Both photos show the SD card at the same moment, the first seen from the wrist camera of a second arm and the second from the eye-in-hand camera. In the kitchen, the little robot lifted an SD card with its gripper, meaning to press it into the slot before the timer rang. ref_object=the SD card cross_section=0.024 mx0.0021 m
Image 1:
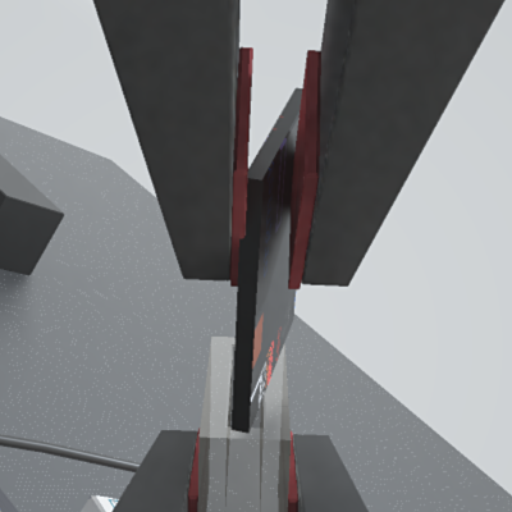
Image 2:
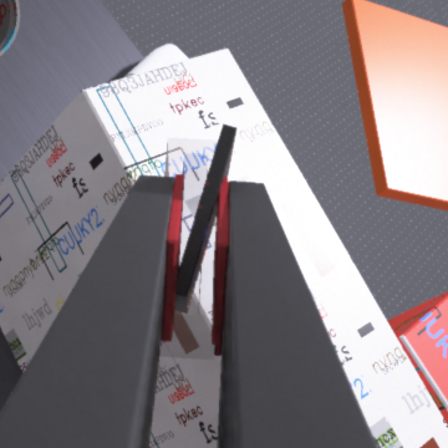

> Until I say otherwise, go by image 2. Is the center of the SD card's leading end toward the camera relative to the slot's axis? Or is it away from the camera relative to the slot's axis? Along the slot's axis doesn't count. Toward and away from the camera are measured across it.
Toward
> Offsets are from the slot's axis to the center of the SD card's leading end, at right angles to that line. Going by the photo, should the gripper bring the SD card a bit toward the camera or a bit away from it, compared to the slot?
A bit away from the camera, 4.9 mm.
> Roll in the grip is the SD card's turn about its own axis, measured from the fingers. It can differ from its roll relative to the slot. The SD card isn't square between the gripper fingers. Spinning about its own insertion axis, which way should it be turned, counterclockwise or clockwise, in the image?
counterclockwise
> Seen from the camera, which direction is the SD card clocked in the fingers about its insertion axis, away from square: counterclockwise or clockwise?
clockwise
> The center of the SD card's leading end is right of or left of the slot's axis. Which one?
Right
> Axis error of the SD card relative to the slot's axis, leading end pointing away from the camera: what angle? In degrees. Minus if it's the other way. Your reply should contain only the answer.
14.8
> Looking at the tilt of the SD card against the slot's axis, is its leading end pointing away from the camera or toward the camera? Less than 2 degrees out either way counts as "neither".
Away
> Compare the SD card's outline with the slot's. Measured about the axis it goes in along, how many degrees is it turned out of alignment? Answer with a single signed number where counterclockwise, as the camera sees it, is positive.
-13.2 degrees
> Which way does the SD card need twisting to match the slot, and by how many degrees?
Counterclockwise, 13.2°
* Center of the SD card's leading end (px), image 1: (264, 371)
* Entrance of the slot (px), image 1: (246, 382)
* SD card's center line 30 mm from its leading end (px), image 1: (279, 147)
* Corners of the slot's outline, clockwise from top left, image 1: (232, 345), (263, 345), (263, 427), (227, 426)
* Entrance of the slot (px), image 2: (191, 222)
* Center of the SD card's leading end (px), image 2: (202, 241)
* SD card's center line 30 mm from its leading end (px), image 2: (205, 210)
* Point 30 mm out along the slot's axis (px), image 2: (191, 138)
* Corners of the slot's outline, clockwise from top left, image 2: (183, 153), (207, 154), (198, 296), (172, 295)
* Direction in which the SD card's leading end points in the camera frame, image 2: [-0.01, 0.29, 0.96]
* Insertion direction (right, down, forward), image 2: [-0.01, 0.52, 0.85]
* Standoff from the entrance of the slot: 3.6 mm
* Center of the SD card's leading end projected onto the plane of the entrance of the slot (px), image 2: (202, 249)
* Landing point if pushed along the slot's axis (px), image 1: (263, 398)
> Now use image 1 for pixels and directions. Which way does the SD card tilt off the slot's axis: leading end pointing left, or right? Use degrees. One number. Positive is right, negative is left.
-1.1
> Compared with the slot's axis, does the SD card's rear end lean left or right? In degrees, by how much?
Right, 1.1 degrees
